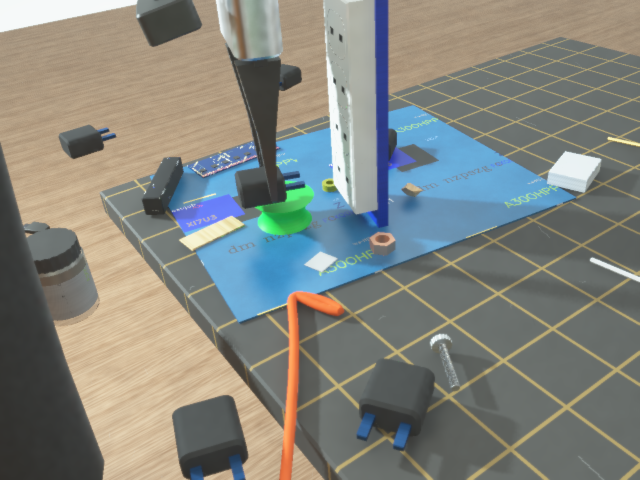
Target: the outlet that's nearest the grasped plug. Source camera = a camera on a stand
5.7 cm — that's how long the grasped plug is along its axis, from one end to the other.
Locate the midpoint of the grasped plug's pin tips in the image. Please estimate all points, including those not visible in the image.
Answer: (302, 179)
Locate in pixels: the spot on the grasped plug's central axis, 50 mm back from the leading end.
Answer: (245, 188)
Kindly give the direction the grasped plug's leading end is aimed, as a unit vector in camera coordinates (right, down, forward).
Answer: [0.97, -0.19, 0.18]
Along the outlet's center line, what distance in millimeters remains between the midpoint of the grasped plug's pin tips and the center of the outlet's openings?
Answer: 37.7 mm
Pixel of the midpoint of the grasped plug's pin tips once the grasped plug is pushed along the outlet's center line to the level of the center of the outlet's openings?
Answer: (342, 170)
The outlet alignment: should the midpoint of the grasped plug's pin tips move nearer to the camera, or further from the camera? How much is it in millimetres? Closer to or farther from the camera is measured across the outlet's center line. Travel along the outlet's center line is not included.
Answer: Unclear from this view: somewhere between 3.0 mm nearer and 12.0 mm further. I'd look again from closer, or from another side.
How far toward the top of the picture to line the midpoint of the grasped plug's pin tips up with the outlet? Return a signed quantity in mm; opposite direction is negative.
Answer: -3.2
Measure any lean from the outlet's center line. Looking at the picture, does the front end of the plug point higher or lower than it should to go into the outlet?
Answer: lower
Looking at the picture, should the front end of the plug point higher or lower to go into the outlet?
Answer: higher
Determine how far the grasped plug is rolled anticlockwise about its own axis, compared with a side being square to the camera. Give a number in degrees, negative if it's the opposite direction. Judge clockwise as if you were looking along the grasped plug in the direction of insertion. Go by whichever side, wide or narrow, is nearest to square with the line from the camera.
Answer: -26
